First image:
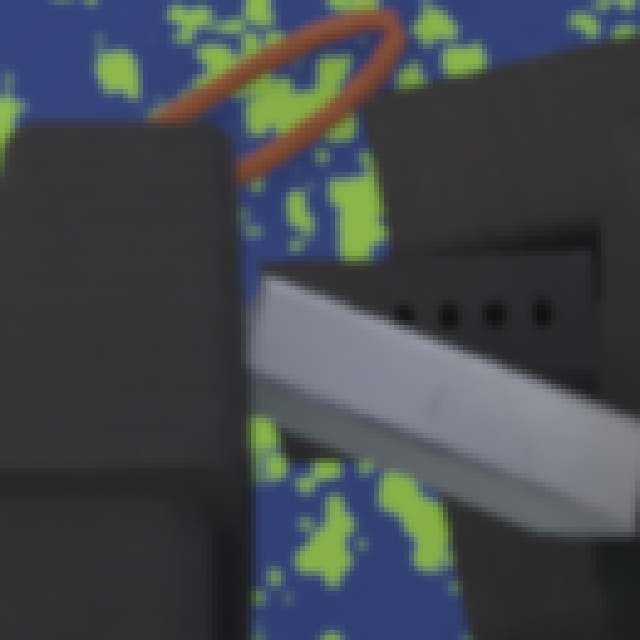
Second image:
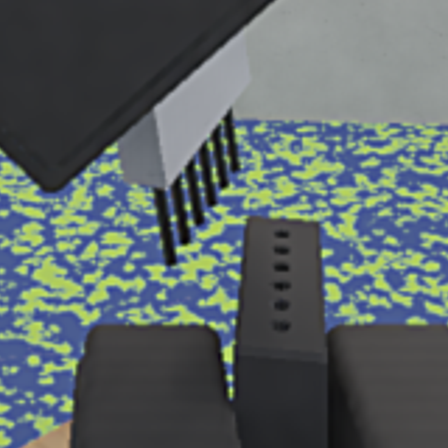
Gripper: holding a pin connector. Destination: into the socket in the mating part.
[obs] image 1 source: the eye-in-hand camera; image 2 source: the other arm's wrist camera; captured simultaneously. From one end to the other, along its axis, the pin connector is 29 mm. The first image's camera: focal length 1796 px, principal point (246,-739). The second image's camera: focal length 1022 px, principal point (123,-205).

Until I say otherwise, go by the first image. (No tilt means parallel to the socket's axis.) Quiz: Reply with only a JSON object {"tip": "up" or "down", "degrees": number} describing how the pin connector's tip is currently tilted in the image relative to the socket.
{"tip": "up", "degrees": 7}

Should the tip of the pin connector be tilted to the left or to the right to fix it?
The tip should be tilted to the right.

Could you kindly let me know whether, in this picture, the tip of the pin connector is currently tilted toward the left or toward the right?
The tip is tilted toward the left.

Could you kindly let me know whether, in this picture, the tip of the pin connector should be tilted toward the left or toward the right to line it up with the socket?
The tip should be tilted toward the right.

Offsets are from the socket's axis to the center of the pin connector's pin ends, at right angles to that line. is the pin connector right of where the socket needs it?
no

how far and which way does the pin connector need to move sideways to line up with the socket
3.2 mm right

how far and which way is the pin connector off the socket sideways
3.2 mm left

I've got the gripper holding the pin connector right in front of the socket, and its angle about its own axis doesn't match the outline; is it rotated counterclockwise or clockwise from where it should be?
It's rotated 19° clockwise from where it should be.

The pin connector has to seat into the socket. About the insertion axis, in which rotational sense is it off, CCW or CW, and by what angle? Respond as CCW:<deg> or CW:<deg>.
CW:19

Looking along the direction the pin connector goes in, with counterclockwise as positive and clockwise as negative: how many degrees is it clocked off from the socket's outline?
-19°

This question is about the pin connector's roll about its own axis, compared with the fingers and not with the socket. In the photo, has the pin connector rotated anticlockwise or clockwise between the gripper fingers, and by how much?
It has rotated 19° clockwise between the fingers.

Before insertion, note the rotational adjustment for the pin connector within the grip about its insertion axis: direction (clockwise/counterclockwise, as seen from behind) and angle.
Counterclockwise, 19°

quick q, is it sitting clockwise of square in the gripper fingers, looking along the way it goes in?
yes

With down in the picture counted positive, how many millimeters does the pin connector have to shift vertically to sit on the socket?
-5.9 mm
